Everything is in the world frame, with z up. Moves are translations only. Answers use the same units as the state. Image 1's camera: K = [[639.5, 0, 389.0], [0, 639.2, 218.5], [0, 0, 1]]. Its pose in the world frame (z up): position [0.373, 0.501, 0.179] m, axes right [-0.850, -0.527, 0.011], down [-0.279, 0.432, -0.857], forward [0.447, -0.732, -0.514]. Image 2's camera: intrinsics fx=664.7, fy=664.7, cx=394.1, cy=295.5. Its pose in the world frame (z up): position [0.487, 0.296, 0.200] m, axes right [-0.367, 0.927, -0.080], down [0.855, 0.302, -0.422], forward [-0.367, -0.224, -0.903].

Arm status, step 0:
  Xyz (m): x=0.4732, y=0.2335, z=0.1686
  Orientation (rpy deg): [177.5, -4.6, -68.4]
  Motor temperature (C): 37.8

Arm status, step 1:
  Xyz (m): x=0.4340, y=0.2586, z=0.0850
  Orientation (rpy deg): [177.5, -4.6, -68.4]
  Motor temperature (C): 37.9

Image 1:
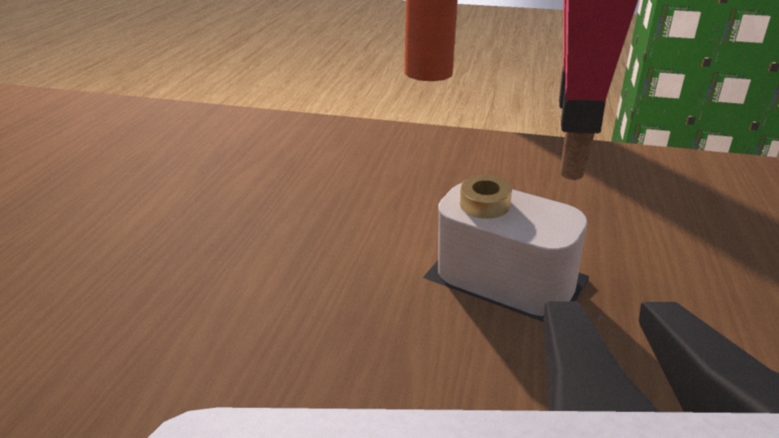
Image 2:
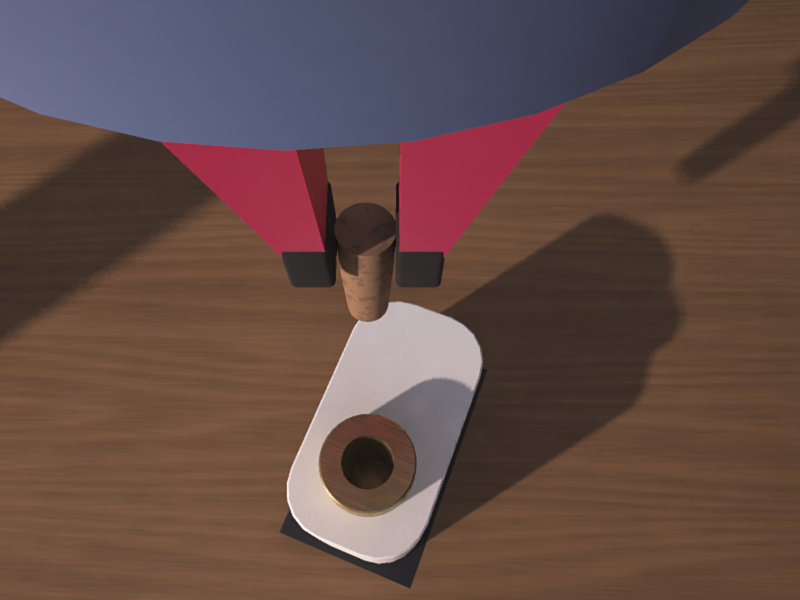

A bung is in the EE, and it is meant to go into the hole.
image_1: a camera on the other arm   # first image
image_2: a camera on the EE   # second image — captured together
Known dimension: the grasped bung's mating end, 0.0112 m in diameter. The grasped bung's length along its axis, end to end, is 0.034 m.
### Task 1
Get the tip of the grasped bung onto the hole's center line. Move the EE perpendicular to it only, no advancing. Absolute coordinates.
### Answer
x=0.4667, y=0.2716, z=0.0838
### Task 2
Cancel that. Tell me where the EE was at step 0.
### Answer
x=0.4732, y=0.2335, z=0.1686
